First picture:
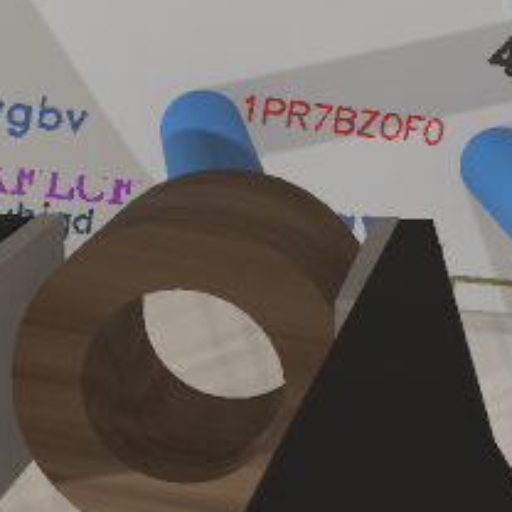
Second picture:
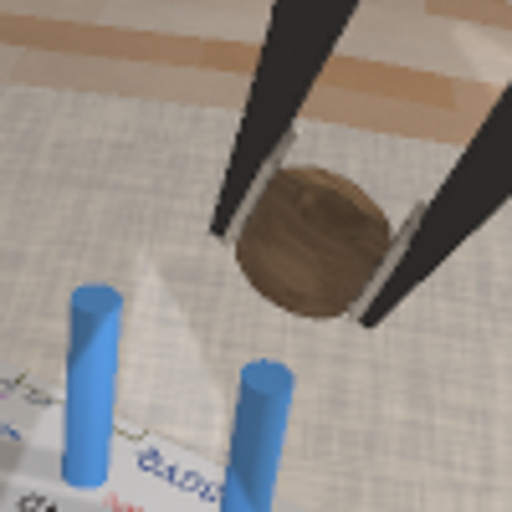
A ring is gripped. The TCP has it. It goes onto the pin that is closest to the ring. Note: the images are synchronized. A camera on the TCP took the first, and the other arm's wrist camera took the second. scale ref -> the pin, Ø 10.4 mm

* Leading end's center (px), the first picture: [232, 313]
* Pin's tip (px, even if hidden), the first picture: [236, 248]
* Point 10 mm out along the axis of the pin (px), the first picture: [246, 283]
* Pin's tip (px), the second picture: [268, 376]
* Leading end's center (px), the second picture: [295, 270]
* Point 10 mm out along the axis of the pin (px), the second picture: [275, 334]
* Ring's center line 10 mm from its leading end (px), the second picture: [319, 231]
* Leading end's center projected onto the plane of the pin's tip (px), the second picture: [274, 393]
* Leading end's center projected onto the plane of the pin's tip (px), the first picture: [206, 208]
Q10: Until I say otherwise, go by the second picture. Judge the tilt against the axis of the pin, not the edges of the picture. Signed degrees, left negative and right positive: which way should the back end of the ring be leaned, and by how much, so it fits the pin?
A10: -17°
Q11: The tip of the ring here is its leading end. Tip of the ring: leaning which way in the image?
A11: Left
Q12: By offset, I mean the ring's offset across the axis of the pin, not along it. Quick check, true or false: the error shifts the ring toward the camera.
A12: True
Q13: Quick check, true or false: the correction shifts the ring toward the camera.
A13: False
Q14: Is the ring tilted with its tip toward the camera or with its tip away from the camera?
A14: It's tilted 6° with its tip away from the camera.
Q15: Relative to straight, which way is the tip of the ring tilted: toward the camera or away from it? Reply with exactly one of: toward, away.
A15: away
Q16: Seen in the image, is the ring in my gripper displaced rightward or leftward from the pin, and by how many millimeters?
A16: Rightward, 2 mm
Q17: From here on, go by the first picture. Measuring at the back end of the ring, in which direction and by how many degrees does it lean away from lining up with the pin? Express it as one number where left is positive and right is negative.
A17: +17°
